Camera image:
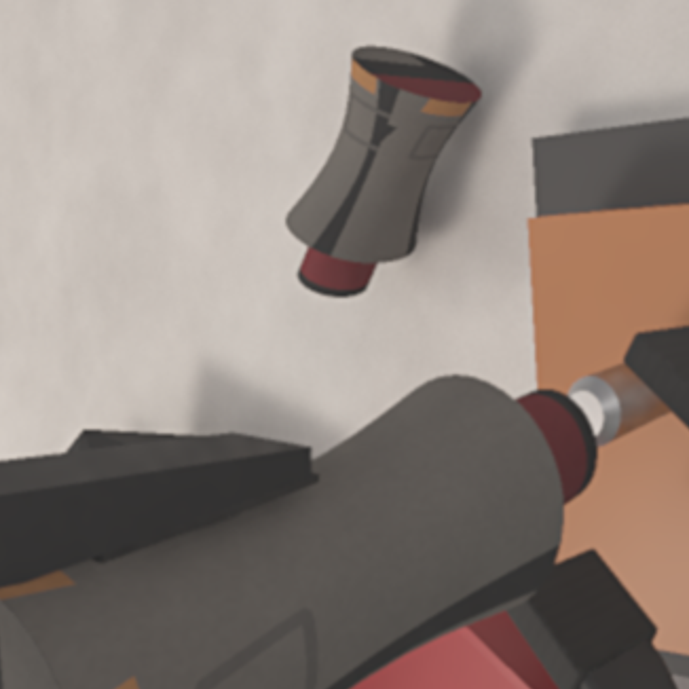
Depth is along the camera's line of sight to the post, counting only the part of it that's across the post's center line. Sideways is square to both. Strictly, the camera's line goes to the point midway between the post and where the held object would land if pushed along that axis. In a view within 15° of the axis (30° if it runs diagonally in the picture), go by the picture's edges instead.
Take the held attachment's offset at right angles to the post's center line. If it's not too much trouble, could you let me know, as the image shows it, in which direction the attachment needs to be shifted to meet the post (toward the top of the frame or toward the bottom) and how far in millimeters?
Toward the top of the frame, 2 mm
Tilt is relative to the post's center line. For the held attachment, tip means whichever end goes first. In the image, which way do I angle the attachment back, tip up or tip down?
Tip down
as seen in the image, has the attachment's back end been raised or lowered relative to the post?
it's been lowered.
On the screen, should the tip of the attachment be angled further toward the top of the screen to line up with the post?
No
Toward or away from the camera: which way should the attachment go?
Away from the camera
